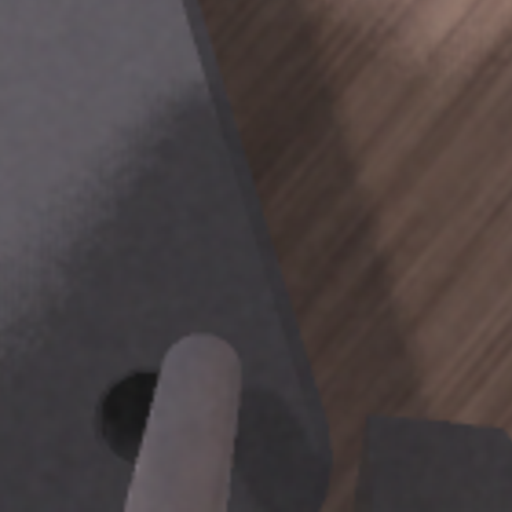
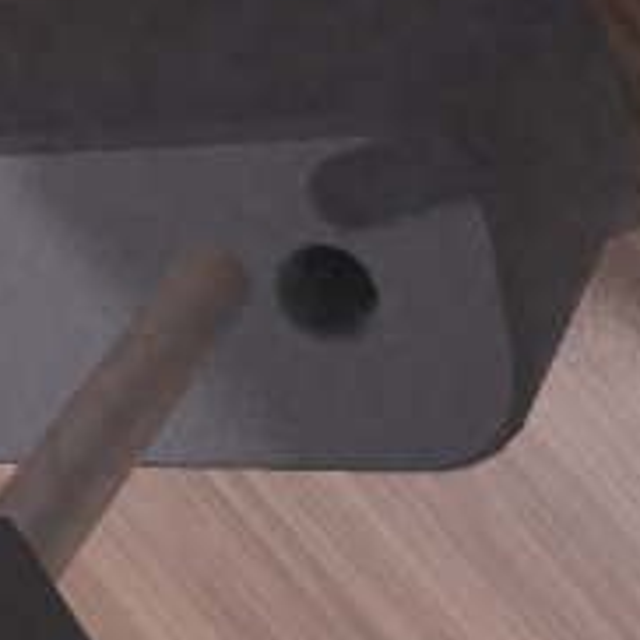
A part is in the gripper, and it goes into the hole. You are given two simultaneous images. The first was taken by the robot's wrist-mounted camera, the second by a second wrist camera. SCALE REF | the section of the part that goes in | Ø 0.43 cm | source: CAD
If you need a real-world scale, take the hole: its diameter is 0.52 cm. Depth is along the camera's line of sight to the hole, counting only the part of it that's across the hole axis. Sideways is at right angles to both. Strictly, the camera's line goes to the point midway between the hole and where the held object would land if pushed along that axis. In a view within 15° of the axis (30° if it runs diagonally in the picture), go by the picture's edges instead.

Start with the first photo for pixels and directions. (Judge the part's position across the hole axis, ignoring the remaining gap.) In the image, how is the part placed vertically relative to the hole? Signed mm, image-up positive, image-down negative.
+4.3 mm

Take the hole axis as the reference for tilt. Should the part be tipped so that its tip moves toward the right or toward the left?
Its tip should move toward the left.

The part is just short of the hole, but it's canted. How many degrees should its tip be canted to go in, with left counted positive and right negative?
+5°

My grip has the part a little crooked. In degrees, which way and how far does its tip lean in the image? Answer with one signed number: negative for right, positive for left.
-5°

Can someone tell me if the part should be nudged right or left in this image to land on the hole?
It should be nudged left.
